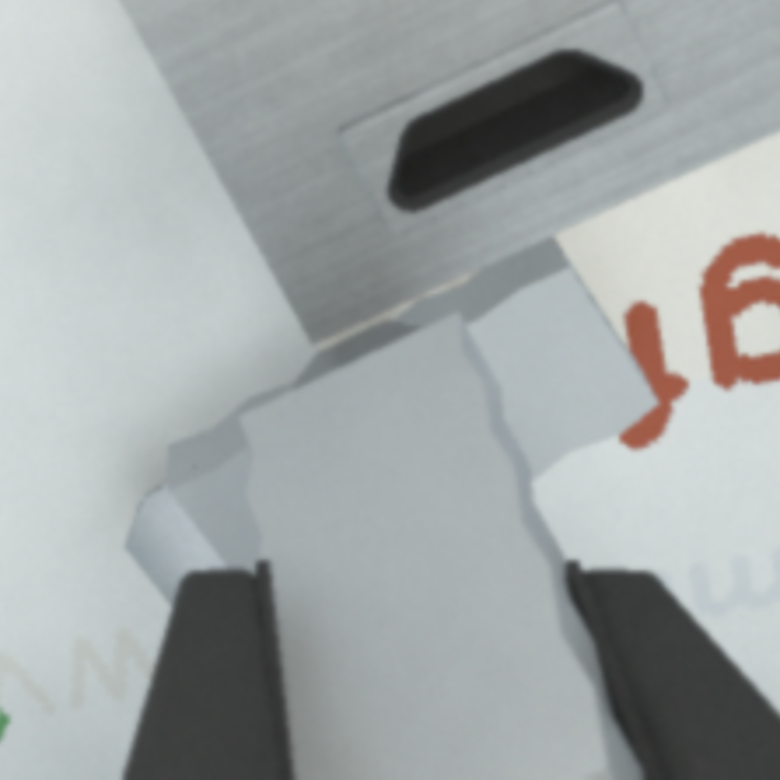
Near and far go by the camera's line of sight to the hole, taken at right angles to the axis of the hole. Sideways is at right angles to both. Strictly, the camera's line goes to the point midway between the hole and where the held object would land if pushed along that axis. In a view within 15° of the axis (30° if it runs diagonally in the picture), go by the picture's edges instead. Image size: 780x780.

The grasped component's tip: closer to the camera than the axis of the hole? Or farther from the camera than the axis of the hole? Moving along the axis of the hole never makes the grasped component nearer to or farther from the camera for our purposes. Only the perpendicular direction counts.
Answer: Farther
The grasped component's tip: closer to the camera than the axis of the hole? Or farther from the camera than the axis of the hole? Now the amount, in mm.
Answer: Farther, 15.0 mm
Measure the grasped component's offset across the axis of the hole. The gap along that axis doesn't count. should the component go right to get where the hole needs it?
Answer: yes
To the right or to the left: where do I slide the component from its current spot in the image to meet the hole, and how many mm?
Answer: To the right, 17.7 mm
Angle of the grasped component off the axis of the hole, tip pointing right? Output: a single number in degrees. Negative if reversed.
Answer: 0.0
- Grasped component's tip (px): (356, 346)
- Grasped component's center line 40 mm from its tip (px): (436, 688)
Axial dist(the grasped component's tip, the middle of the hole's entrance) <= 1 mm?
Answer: Yes
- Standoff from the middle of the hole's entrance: 0.2 mm
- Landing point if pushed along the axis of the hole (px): (356, 345)
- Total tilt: 0.0 degrees
